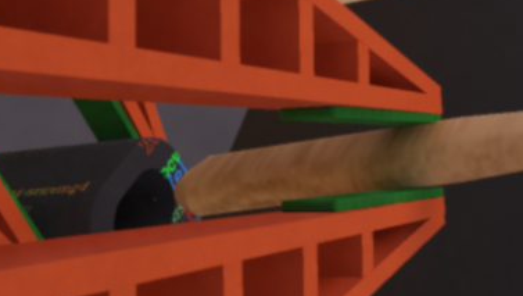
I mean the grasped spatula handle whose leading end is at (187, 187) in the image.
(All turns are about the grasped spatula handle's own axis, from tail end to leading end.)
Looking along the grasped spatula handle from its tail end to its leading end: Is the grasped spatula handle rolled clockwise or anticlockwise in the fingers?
Anticlockwise

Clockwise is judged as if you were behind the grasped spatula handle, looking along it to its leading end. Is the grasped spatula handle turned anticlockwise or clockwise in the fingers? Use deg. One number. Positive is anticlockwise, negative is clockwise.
30

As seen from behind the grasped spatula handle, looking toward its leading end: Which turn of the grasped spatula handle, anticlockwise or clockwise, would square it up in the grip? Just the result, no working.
Clockwise

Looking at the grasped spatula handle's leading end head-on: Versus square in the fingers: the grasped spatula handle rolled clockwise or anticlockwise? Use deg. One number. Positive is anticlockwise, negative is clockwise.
-30
